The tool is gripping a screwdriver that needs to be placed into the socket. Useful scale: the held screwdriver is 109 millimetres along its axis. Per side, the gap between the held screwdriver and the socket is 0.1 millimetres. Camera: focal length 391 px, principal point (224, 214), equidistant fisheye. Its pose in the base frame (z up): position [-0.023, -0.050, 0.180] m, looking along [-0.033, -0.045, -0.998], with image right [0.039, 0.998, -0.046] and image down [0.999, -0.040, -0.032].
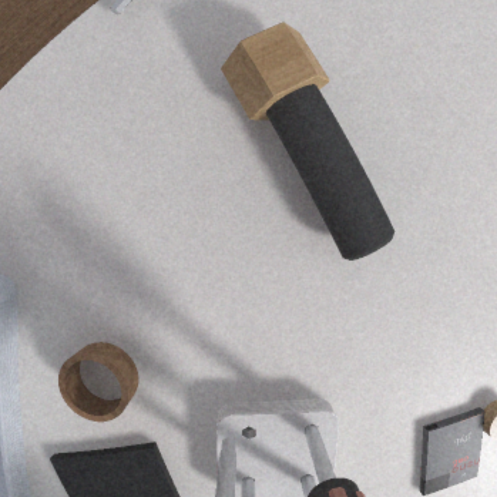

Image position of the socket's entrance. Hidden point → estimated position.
(248, 433)
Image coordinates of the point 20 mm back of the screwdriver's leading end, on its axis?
(227, 467)
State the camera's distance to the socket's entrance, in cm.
19.2 cm
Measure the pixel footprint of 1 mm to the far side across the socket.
1.8
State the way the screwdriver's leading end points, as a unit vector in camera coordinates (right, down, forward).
[0.05, 0.03, 1.00]
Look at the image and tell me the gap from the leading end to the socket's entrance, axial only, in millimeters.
10.6 mm
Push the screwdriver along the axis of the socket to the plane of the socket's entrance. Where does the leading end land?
(229, 431)
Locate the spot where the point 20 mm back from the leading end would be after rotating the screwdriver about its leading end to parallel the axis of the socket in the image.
(227, 467)
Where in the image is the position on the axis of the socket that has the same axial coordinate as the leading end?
(249, 444)
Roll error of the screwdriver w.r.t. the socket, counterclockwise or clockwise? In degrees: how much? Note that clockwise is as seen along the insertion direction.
Can't tell exactly from this view: somewhere between 18° clockwise and 10° counterclockwise. A closer look or another angle would help.
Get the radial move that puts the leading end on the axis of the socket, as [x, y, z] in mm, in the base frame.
[1.2, 8.7, 0.0]
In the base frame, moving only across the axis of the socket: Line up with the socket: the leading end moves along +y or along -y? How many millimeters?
+y, 8.7 mm
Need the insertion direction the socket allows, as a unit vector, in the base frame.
[0.00, 0.00, -1.00]
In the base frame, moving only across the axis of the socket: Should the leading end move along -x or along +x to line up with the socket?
+x
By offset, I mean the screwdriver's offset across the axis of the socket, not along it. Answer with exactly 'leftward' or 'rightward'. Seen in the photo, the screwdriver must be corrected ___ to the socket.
rightward
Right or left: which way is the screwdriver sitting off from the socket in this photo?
left
